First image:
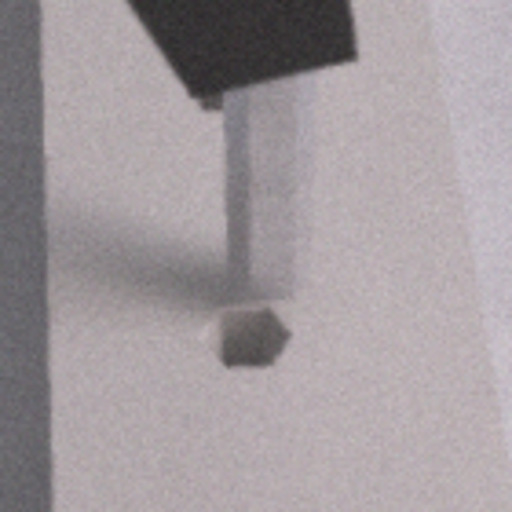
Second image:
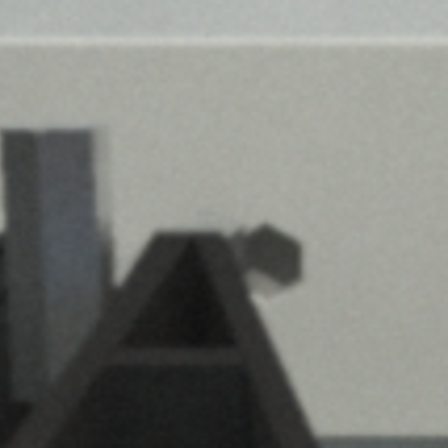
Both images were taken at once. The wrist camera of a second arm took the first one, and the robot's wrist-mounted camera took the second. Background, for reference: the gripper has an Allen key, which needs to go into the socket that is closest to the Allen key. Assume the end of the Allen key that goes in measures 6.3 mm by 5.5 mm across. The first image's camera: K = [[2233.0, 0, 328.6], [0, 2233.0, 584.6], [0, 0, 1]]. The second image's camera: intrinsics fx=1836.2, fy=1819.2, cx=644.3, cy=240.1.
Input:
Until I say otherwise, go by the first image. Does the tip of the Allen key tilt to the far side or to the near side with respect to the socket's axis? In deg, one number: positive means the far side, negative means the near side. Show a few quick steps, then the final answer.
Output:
If it were straight, the Allen key would be seen about 43° from end-on
It's seen about 43° from end-on
Its back end leans 43 - 43 = 0°
Answer: 0
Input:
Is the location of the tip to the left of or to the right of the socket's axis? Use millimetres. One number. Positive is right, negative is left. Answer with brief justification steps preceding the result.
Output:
Tip at (269, 276), socket at (245, 336)
Gap along the axis ≈ 2.3 mm
Pushed straight in, it lands at (269, 297)
Its miss has a component of 23.5 px right
Scale that way ≈ 13.38 px/mm
Offset = 23.5 / 13.38 = 1.8 mm
Answer: 1.8
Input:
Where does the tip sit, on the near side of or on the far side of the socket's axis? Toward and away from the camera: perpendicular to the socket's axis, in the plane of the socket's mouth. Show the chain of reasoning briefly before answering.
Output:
The first image: tip at (269, 276), socket at (245, 336)
The second image: tip at (211, 243), socket at (266, 264)
Let g be the gap along the axis, d the offset away from the first image's camera, and s the offset to the right in the first image
s ≈ 1.8 mm
In the first image it looks 4.5 mm out along the axis: 0.67 g + 0.74 d - 0.01 s = 4.5
In the second image it looks -4.0 mm across the axis (down is positive): -0.68 d - 0.74 s = -4.0
Solving: g = 2.4 mm, d = 3.9 mm
Answer: far side
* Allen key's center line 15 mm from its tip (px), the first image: (269, 125)
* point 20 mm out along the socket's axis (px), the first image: (244, 135)
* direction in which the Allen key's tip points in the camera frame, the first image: [-0.02, 0.58, 0.81]
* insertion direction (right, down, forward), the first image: [-0.03, 0.58, 0.81]
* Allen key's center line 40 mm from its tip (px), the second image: (51, 351)
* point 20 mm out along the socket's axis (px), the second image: (208, 310)
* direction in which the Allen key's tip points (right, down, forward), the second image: [0.00, -0.16, 0.99]
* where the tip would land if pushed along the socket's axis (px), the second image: (218, 239)
